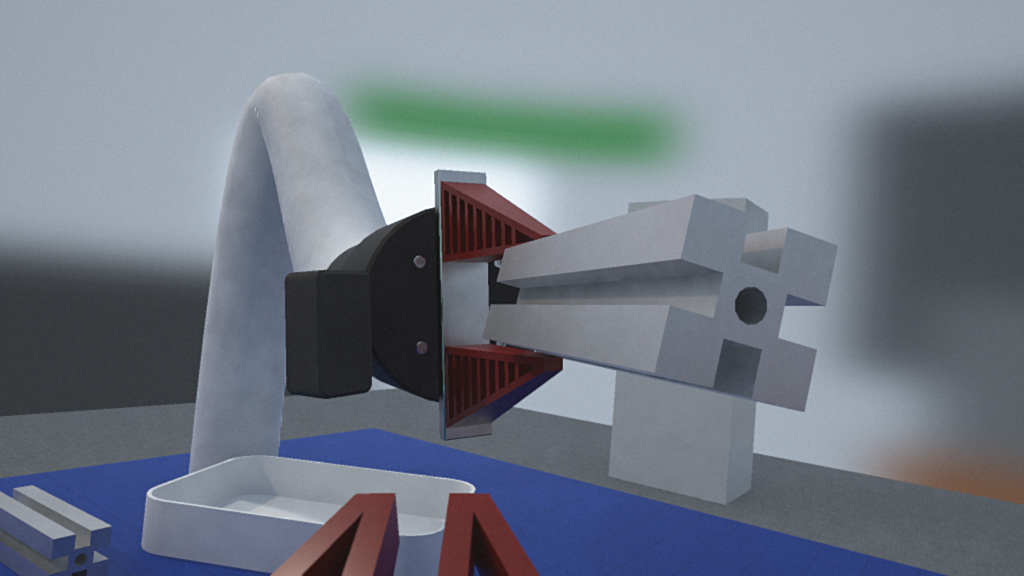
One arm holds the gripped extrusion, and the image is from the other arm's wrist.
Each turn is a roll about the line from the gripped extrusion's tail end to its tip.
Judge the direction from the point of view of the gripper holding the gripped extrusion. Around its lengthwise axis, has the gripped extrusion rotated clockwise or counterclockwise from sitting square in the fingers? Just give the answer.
counterclockwise
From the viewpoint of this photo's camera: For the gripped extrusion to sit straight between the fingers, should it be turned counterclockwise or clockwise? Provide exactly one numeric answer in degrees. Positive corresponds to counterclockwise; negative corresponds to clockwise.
16
